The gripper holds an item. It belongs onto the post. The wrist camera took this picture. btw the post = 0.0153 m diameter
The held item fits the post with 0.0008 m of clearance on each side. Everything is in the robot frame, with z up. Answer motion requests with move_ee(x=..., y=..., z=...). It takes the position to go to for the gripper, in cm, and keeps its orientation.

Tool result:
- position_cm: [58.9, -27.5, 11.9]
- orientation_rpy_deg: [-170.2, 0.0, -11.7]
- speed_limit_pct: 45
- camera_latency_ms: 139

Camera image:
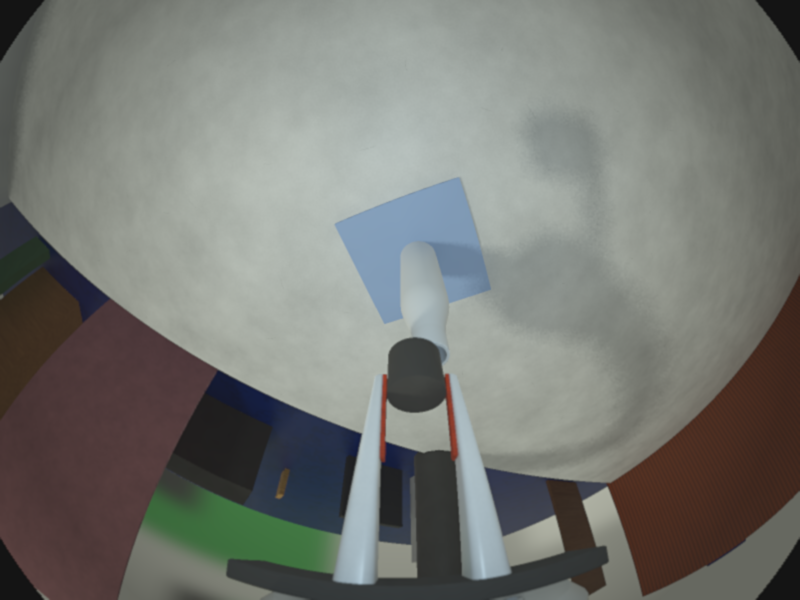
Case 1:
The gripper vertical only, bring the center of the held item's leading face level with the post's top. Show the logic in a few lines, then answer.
Now at [58.9, -27.5, 11.9]
Move by [0.0, 0.0, -0.1]
x: 58.9 + 0.0 = 58.9
y: -27.5 + 0.0 = -27.5
z: 11.9 - 0.1 = 11.8
So: move_ee(x=58.9, y=-27.5, z=11.8)
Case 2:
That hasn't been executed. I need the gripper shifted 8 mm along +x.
move_ee(x=59.7, y=-27.5, z=11.9)
